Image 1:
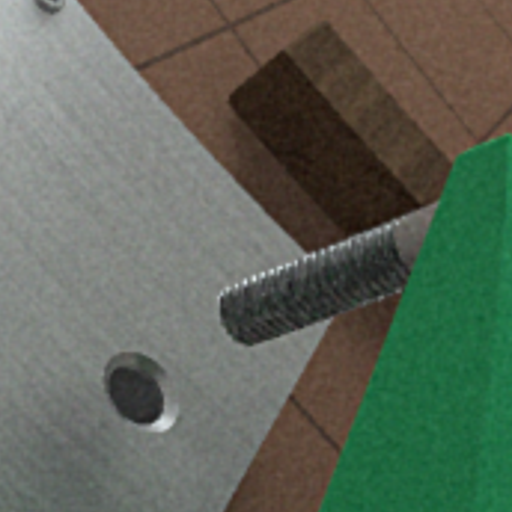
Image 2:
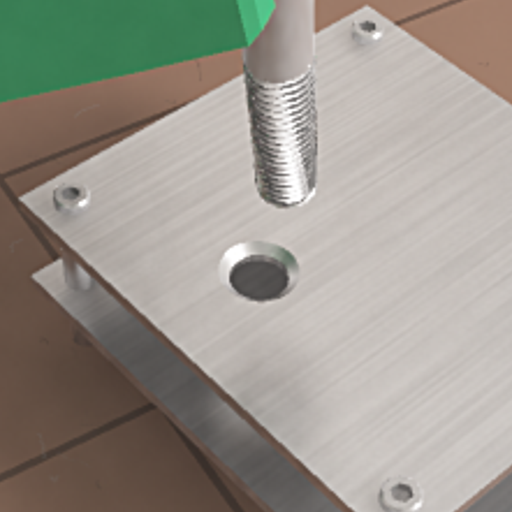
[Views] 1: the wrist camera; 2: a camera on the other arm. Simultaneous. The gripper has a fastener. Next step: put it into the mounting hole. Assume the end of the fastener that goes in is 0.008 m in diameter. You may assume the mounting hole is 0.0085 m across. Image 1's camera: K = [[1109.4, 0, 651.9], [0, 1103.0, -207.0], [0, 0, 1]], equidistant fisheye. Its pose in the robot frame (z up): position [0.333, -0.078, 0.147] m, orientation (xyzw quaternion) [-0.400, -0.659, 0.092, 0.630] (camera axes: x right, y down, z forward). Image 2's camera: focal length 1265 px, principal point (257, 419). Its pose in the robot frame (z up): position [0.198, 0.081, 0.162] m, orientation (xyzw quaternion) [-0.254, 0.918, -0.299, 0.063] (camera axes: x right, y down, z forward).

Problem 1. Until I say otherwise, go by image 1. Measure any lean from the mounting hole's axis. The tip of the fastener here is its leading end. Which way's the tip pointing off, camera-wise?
Toward the camera.

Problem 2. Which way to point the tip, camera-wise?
Away from the camera.

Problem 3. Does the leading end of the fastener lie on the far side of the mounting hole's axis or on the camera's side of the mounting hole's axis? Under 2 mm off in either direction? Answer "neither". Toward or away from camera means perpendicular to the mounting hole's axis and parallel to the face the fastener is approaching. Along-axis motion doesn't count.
far side

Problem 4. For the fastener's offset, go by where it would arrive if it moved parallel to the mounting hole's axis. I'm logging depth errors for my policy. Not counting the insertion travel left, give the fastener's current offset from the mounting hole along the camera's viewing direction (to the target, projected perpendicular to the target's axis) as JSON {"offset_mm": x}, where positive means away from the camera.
{"offset_mm": 4}

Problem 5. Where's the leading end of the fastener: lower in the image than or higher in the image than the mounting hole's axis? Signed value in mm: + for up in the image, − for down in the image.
1

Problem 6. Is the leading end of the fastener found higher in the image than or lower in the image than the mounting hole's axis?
higher

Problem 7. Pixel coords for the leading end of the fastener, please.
(236, 317)

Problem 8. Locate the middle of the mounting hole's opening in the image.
(141, 391)

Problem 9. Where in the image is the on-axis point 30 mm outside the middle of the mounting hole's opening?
(279, 302)

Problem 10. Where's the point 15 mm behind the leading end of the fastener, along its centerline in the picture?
(336, 279)

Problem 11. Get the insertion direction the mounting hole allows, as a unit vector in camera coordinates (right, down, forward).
[-0.76, 0.63, 0.19]

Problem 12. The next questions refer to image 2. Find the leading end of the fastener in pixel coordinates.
(286, 183)

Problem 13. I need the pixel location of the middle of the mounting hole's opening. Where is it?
(259, 271)

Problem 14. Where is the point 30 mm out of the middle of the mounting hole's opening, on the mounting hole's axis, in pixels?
(268, 102)

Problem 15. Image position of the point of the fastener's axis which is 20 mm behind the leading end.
(280, 85)

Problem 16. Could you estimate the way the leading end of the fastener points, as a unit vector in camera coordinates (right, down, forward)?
[0.06, 0.37, 0.93]

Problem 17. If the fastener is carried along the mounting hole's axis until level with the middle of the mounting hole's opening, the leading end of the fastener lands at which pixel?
(279, 286)

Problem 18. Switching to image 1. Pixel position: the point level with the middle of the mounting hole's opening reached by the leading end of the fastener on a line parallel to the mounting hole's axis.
(153, 372)

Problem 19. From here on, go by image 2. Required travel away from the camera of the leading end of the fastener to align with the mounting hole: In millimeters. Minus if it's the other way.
3

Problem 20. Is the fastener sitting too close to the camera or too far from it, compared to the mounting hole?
Too close
